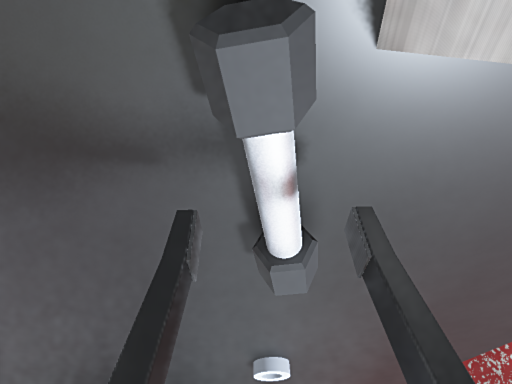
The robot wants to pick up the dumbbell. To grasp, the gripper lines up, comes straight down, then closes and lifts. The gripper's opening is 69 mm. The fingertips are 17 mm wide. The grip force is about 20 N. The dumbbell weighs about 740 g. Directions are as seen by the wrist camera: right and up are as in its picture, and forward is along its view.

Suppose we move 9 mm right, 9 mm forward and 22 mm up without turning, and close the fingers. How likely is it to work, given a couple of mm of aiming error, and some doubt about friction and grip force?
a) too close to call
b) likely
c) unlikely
c

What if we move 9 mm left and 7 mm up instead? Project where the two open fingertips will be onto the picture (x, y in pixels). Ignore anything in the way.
(181, 206) and (328, 203)

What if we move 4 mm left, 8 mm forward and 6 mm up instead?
(196, 208) and (335, 205)

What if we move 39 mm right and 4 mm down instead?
(284, 229) and (431, 226)
